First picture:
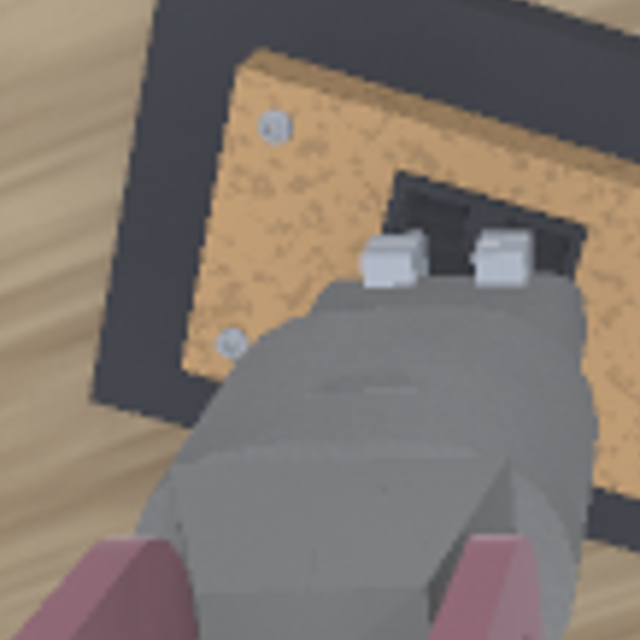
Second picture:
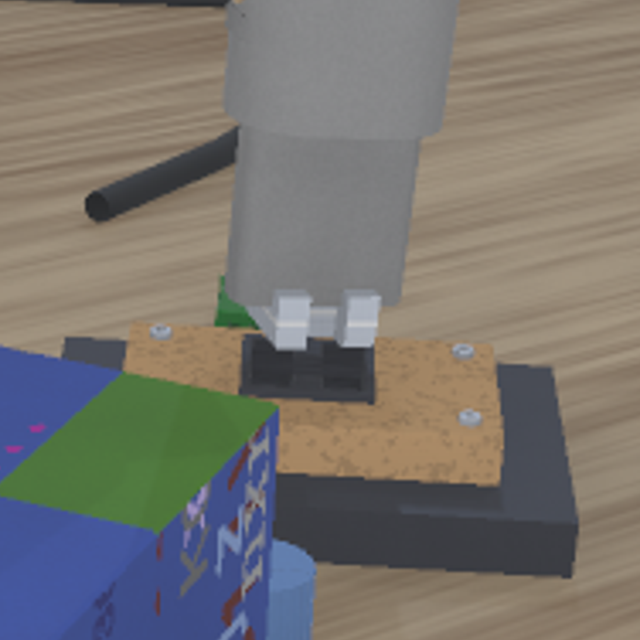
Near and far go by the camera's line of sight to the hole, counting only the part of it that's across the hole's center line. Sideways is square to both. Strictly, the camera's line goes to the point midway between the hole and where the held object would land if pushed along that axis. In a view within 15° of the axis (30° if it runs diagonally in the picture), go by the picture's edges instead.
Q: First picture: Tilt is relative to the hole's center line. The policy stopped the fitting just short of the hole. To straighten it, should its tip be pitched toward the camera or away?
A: Its tip should be pitched toward the camera.
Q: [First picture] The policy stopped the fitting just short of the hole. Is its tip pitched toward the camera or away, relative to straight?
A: Its tip is pitched away from the camera.
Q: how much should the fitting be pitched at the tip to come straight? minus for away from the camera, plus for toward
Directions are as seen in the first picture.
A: +3°
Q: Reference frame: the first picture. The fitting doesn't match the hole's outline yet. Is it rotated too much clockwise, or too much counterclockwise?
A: It's rotated too much counterclockwise.
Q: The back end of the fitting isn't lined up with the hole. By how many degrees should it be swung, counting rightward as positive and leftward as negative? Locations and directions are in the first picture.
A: -2°
